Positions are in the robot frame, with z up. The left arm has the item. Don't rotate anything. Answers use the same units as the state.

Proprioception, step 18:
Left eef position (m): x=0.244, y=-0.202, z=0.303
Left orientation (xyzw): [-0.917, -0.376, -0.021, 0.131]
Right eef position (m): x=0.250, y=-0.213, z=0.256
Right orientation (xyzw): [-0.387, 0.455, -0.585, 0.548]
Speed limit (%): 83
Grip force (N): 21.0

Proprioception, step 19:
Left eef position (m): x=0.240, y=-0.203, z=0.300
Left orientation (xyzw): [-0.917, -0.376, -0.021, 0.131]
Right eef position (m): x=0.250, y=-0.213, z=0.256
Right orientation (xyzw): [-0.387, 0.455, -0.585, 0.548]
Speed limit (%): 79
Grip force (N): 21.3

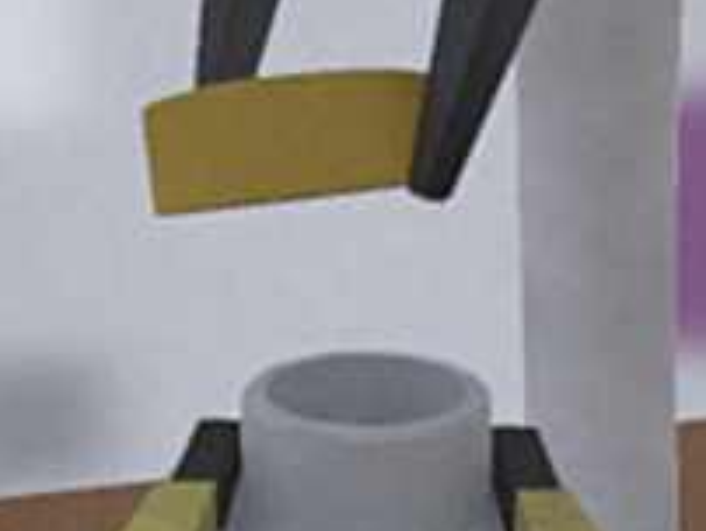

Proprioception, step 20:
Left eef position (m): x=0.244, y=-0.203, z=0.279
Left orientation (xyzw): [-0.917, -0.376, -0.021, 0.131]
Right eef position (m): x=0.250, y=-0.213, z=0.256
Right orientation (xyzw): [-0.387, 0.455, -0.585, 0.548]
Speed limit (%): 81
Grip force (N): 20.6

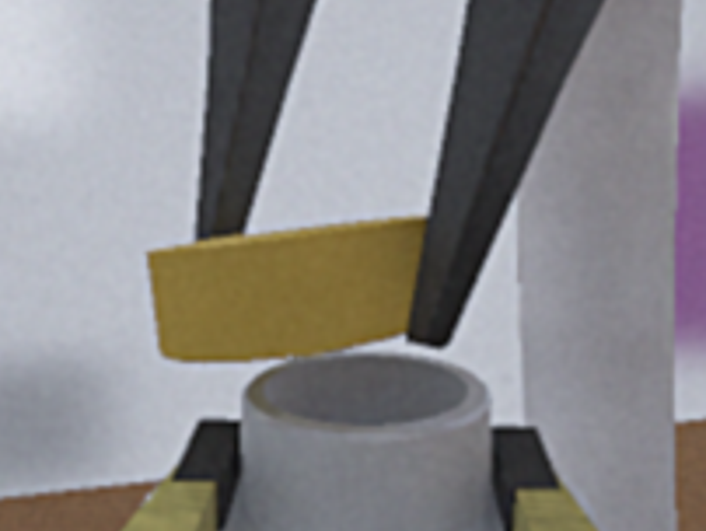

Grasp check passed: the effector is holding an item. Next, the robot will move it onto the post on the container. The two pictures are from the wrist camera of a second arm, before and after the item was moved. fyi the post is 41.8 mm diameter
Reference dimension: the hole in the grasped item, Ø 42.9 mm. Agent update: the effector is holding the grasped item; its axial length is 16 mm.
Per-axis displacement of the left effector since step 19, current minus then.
x=0.004, y=0.000, z=-0.021
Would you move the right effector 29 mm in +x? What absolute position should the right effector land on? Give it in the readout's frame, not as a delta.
x=0.279, y=-0.213, z=0.256
